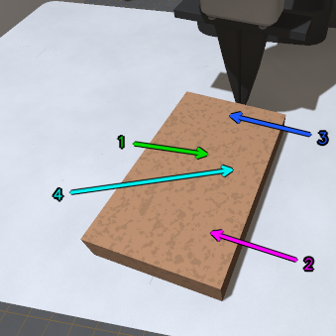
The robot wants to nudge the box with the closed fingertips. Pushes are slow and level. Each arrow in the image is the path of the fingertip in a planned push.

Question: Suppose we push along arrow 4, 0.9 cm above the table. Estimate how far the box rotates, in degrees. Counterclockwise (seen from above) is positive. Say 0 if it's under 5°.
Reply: 0
